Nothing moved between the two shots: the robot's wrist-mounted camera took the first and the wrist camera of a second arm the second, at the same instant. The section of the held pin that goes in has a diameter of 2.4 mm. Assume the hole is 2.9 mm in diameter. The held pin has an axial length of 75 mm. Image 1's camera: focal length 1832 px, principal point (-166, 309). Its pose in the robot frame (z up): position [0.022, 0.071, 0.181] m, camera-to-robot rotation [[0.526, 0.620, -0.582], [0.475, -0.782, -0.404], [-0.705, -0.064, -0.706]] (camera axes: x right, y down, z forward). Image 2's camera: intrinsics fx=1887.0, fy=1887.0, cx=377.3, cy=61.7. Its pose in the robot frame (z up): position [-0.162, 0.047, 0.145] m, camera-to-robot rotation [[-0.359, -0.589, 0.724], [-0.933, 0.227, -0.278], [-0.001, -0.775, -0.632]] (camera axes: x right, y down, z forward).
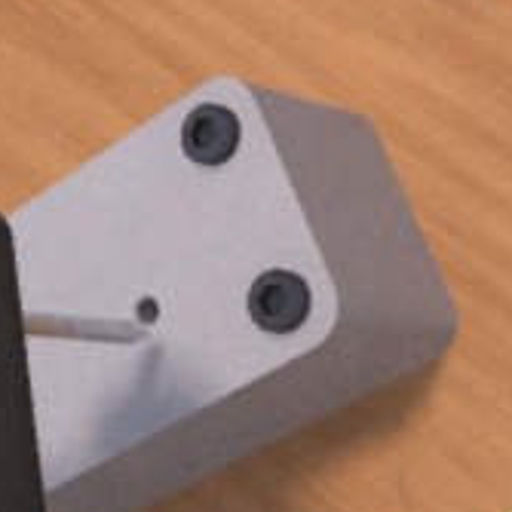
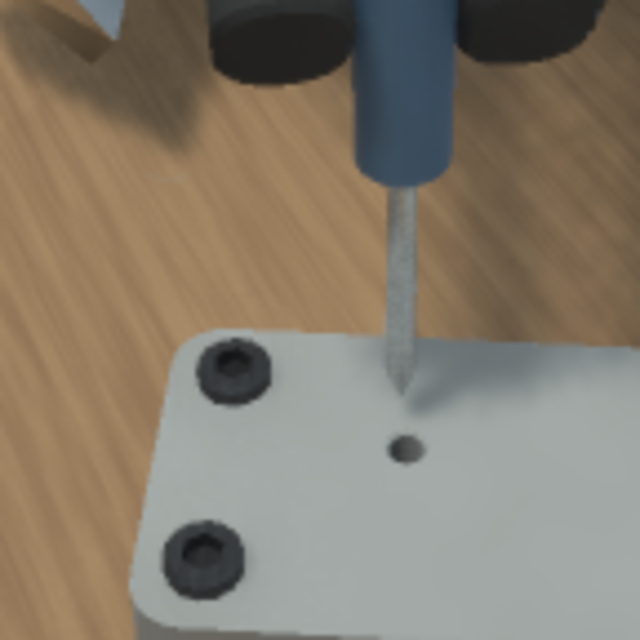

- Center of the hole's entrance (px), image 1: (145, 311)
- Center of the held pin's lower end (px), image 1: (148, 334)
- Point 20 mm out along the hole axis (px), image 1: (23, 298)
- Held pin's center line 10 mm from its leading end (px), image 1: (89, 329)
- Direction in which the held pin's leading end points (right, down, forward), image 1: [0.71, 0.06, 0.71]
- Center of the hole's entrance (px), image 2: (406, 447)
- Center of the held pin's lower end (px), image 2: (400, 397)
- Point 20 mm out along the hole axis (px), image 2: (408, 272)
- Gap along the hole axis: 0.23 cm
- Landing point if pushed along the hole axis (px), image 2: (399, 415)
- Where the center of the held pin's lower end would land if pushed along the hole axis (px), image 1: (161, 336)
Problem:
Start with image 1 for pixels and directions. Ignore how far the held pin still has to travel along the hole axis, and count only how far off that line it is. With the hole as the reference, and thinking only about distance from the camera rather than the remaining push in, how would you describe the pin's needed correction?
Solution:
Further from the camera
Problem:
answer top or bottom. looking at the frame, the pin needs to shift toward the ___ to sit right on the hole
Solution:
top
